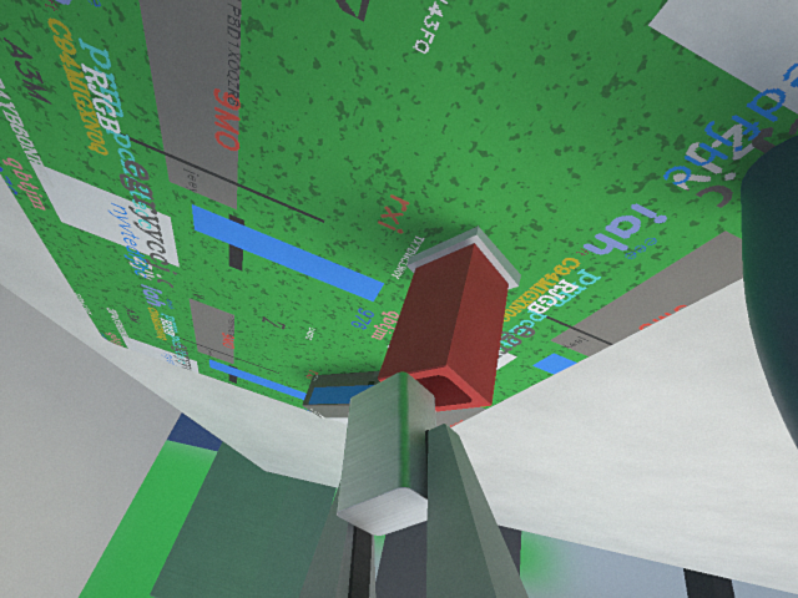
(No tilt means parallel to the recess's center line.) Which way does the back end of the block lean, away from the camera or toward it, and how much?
Toward the camera, 15 degrees.
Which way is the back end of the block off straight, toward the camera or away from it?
Toward the camera, by 15°.
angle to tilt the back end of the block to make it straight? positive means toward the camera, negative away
-15°
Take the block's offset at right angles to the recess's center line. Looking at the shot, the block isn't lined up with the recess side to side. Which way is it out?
Left
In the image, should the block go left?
No
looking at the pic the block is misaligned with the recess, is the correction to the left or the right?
to the right
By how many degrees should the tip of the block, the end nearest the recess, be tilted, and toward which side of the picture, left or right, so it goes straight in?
14° to the right
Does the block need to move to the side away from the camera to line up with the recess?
Yes
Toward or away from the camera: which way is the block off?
Toward the camera
